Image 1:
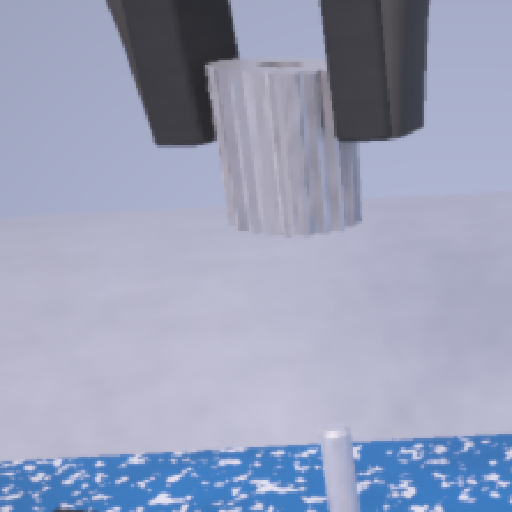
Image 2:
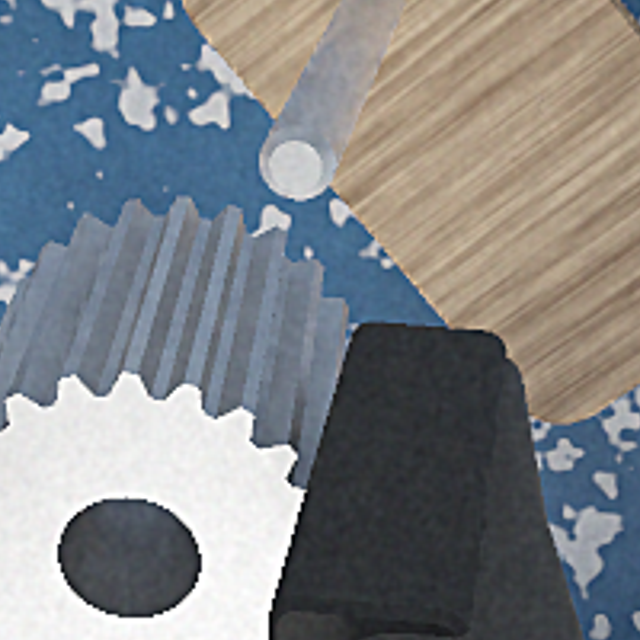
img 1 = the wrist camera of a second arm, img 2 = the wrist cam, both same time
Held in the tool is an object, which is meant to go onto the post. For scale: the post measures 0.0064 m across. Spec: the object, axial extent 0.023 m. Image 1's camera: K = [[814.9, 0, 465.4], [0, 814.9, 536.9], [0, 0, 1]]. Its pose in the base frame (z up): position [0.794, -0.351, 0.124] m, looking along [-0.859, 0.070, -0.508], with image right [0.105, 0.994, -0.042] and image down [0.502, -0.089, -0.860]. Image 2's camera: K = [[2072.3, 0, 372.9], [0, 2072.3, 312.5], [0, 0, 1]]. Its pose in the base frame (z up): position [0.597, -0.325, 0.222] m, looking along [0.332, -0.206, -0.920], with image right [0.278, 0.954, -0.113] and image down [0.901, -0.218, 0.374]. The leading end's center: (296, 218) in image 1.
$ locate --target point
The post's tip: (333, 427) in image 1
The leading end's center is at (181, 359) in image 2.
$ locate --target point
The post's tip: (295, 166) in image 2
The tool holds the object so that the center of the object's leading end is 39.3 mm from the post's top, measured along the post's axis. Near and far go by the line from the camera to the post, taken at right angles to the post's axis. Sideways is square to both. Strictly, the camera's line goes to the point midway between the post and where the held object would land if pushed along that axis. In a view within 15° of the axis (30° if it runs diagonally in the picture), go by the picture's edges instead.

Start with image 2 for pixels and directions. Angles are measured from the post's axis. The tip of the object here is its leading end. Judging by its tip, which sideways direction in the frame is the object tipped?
Left

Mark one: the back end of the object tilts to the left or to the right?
right

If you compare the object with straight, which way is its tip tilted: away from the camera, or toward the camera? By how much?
Toward the camera, 2 degrees

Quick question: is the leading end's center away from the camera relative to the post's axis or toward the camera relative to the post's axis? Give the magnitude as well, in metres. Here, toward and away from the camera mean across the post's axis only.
away, 0.0011 m

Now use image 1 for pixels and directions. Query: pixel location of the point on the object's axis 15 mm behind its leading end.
(286, 123)

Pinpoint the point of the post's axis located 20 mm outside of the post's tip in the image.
(320, 327)

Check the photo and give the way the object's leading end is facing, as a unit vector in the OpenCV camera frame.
[-0.02, 0.81, 0.58]

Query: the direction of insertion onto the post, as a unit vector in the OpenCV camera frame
[0.04, 0.86, 0.51]

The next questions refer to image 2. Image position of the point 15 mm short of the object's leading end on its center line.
(150, 479)

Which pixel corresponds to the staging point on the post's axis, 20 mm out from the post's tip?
(255, 251)

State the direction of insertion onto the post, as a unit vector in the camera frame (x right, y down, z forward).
[0.11, -0.37, 0.92]

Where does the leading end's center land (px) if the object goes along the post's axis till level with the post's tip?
(276, 170)

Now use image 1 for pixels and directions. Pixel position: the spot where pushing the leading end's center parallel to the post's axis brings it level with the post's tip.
(325, 427)

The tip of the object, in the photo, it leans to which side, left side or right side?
left

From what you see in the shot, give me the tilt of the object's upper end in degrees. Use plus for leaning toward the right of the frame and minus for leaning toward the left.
2°

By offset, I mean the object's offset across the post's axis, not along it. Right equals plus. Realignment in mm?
1.7 mm

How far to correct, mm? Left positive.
-1.7 mm
